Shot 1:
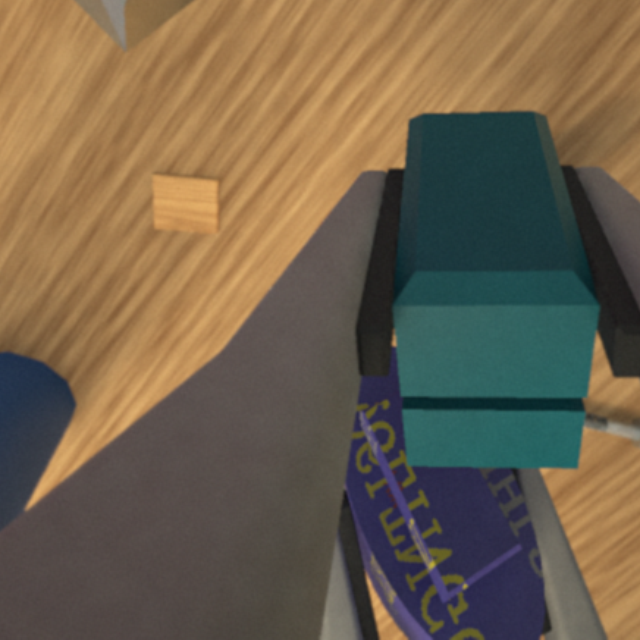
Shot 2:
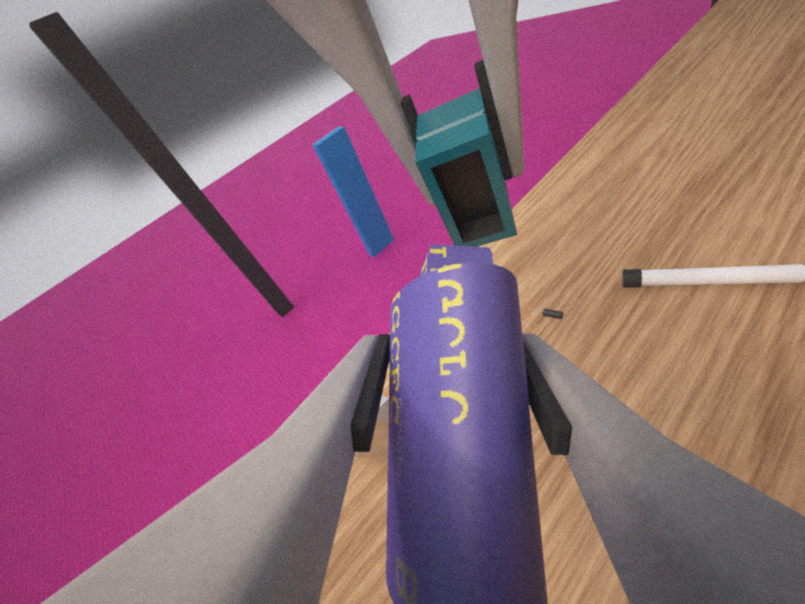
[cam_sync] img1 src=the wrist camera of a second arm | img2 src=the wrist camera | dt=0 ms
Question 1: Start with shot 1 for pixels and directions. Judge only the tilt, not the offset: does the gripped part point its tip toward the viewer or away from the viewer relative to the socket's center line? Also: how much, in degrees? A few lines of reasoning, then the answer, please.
Tip at [437, 474]
50 mm back along its center line: [416, 528]
If it were straight, that would be at [446, 637]
The difference has a component of 98.8 px away from the viewer
At about 6.01 px/mm, that's 98.8 / 6.01 = 16.4 mm
Its rear end leans asin(16.4 / 50) = 19° that way, so its tip points toward the viewer
Final answer: 19° toward

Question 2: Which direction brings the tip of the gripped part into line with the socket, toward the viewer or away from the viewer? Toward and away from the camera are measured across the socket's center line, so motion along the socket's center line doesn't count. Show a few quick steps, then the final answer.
Shot 1: tip at [437, 474], socket at [483, 343]
Shot 2: tip at [446, 270], socket at [470, 201]
Let g be the gap along the axis, d the offset away from shot 1's camera, and s the offset to the right in shot 1
s ≈ -6.4 mm
In shot 1 it looks 17.5 mm out along the axis: 0.64 g - 0.76 d - 0.05 s = 17.5
In shot 2 it looks 13.4 mm out along the axis: 0.6 g + 0.78 d - 0.16 s = 13.4
Solving: g = 23.9 mm, d = -2.5 mm
Final answer: Away

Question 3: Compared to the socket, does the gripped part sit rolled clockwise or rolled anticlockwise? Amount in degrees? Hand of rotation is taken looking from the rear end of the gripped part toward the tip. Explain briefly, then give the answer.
Across its tip, its midline runs from [396, 393] to [484, 567]
Matched to the socket, that would run from [438, 384] to [436, 581]
So it's rolled about 31° clockwise
Final answer: 31° clockwise

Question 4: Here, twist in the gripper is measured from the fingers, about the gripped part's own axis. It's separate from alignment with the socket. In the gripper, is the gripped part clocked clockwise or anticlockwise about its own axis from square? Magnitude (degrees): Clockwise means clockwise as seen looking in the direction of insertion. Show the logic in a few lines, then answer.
Across its tip, its midline runs from [396, 393] to [484, 567]
Square in the fingers, that would run from [410, 388] to [469, 575]
So it's rolled about 10° clockwise
Final answer: 10° clockwise
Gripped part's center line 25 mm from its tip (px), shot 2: [449, 389]
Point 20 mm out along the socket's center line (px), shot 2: [477, 257]
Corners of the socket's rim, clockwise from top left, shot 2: [430, 168], [479, 149], [505, 230], [463, 243]
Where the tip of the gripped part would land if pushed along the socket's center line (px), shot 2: [443, 202]
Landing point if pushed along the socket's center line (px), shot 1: [431, 359]

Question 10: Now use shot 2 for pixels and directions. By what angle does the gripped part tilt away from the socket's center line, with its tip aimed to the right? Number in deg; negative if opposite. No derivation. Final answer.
+2

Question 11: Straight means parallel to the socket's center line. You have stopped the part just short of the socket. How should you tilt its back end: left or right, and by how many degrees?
Right, 2°
